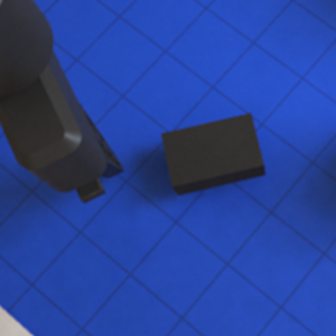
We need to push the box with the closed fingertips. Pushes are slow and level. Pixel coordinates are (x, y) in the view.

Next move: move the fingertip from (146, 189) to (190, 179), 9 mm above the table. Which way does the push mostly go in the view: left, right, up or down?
right

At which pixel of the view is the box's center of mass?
(214, 154)

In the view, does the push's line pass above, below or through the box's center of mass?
Below it

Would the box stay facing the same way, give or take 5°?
No
